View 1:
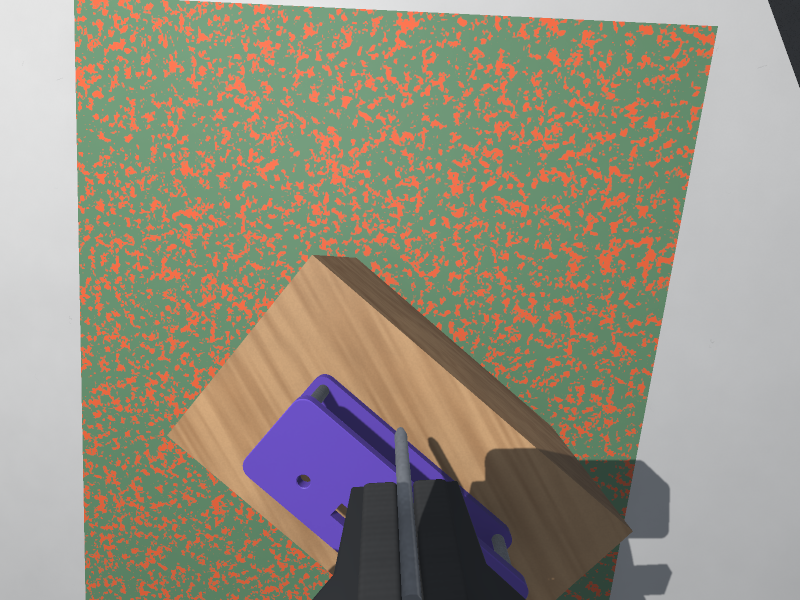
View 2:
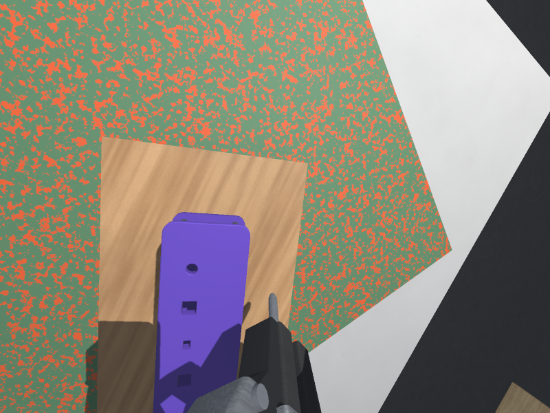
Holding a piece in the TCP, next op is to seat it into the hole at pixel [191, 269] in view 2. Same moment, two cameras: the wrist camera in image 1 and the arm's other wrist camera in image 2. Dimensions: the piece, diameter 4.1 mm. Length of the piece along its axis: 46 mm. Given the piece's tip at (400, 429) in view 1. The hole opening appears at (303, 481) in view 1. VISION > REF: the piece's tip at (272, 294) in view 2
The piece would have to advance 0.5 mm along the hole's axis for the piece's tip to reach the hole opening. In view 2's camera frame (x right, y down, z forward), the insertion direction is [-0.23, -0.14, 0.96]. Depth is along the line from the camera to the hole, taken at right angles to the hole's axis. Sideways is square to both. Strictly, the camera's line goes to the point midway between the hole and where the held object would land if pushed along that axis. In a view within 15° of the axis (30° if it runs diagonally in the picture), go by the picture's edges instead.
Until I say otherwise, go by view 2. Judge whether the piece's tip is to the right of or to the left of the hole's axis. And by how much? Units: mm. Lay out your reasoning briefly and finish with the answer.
Tip at (272, 294), hole at (191, 269)
Gap along the axis ≈ 0.5 mm
Pushed straight in, it lands at (272, 294)
Its miss has a component of 76.5 px to the right
Scale that way ≈ 2.24 px/mm
Offset = 76.5 / 2.24 = 34.2 mm
Final answer: right, 34.2 mm

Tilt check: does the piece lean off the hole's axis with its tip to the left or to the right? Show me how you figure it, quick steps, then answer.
Tip at (272, 294)
10 mm back along its center line: (273, 311)
If it were straight, that would be at (277, 306)
The difference has a component of 4.6 px to the left
At about 2.27 px/mm, that's 4.6 / 2.27 = 2.0 mm
Its tail end leans asin(2.0 / 10) = 12° that way, so its tip points to the right
Final answer: right

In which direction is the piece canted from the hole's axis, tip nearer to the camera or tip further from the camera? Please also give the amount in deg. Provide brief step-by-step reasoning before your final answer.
Tip at (272, 294)
10 mm back along its center line: (273, 311)
If it were straight, that would be at (277, 306)
The difference has a component of 5.1 px further from the camera
At about 2.08 px/mm, that's 5.1 / 2.08 = 2.5 mm
Its tail end leans asin(2.5 / 10) = 14° that way, so its tip points nearer to the camera
Final answer: nearer, 14°

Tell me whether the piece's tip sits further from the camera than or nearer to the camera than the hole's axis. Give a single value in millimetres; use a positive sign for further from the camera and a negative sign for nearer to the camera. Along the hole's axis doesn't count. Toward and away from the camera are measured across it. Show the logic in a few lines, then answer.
View 2: tip at (272, 294), hole at (191, 269)
View 1: tip at (400, 429), hole at (303, 481)
Let g be the gap along the axis, d the offset away from view 2's camera, and s the offset to the right in view 2
s ≈ 34.2 mm
In view 2 it looks 4.4 mm out along the axis: 0.4 g + 0.84 d - 0.36 s = 4.4
In view 1 it looks -26.1 mm out along the axis: 0.63 g - 0.77 s = -26.1
Solving: g = 0.4 mm, d = 19.7 mm
Final answer: +19.7
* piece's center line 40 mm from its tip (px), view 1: (409, 566)
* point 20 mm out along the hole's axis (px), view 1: (278, 527)
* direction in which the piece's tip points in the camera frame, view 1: [-0.05, -0.40, 0.92]
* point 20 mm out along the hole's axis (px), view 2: (185, 292)
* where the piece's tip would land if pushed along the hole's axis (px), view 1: (400, 429)
